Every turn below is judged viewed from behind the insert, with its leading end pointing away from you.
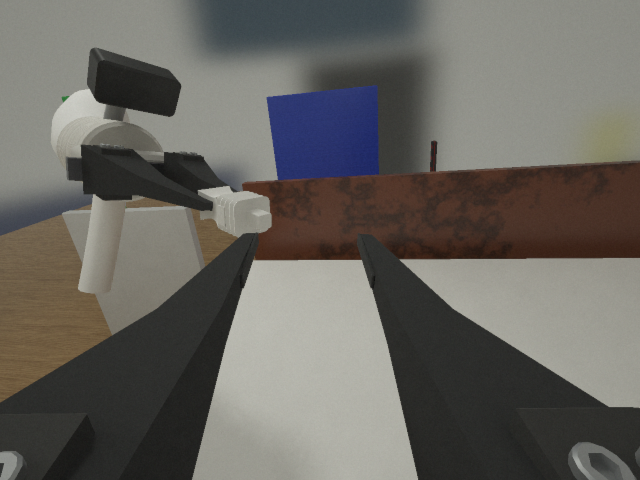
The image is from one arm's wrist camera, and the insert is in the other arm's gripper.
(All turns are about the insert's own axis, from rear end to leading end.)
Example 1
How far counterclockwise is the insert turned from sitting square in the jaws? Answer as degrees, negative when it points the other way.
-7.7
